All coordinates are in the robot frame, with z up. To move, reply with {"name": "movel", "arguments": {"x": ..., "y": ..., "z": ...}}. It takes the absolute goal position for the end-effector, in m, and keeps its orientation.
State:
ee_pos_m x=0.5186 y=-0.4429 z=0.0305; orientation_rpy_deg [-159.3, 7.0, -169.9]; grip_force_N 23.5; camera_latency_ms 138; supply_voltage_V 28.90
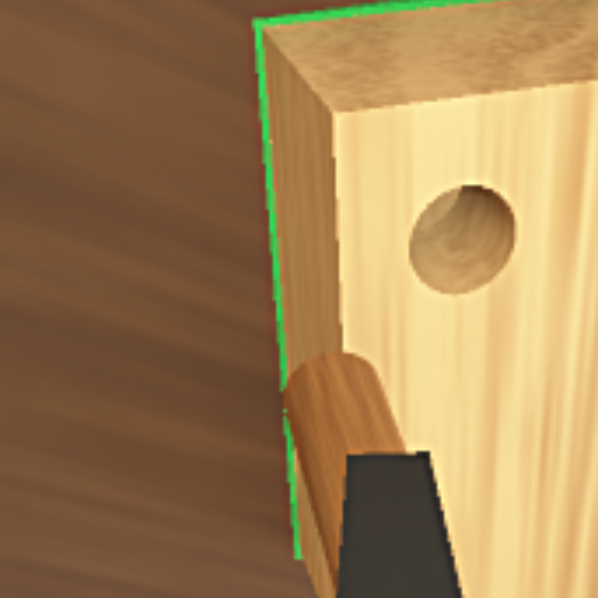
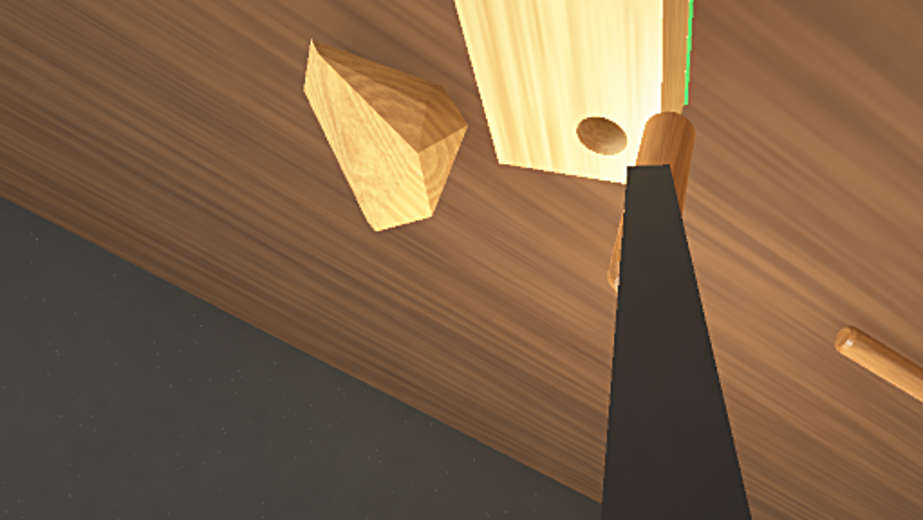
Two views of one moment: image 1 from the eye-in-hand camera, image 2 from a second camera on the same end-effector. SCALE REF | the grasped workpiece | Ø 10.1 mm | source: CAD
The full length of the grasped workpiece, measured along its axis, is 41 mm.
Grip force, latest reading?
23.5 N
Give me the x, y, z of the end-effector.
x=0.5186 y=-0.4429 z=0.0305
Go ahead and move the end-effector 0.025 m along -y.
{"name": "movel", "arguments": {"x": 0.5186, "y": -0.4679, "z": 0.0305}}
